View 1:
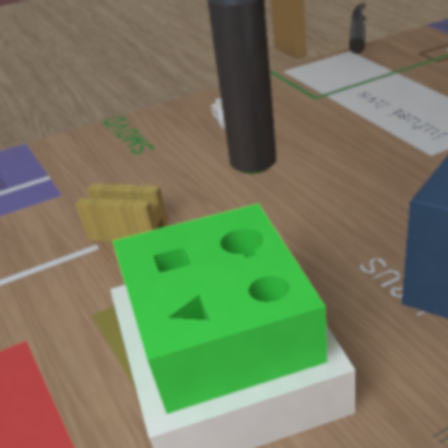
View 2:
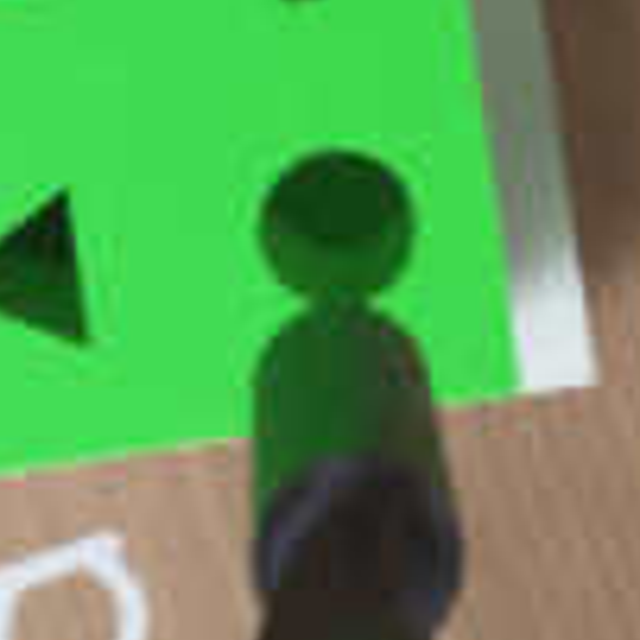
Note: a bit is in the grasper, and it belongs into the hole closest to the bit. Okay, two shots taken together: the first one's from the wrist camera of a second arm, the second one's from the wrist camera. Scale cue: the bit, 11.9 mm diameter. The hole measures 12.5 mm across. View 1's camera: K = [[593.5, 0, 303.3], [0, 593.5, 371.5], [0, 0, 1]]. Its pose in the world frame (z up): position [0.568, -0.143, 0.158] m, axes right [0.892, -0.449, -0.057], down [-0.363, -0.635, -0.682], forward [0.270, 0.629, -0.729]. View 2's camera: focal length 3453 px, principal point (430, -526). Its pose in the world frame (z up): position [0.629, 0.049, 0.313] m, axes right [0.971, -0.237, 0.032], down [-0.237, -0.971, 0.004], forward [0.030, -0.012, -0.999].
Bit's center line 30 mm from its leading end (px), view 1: (239, 32)
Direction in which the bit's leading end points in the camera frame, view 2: [-0.05, 0.01, 1.00]
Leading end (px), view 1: (253, 164)
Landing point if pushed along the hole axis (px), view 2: (337, 246)
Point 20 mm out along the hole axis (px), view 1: (261, 232)
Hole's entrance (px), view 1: (268, 288)
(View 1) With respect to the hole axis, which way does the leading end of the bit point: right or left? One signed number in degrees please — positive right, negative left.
-1
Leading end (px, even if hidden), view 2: (340, 387)
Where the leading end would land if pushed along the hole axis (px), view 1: (269, 291)
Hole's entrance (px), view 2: (337, 228)
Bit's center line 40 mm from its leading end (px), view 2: (359, 578)
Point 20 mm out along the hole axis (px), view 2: (338, 290)
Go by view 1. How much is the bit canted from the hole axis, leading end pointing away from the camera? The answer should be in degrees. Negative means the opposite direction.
-1
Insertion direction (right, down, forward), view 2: [-0.03, 0.00, 1.00]
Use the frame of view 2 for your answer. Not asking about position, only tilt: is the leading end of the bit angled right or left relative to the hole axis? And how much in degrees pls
Left, 1 degree
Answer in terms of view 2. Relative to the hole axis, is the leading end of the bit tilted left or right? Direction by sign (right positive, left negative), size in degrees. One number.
-1
